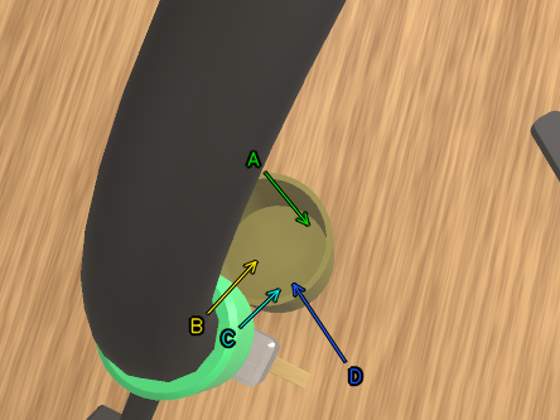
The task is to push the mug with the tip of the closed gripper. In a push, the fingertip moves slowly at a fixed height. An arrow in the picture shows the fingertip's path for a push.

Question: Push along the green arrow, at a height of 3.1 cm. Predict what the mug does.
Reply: It slides, and turns clockwise by about 35° (seen from above).
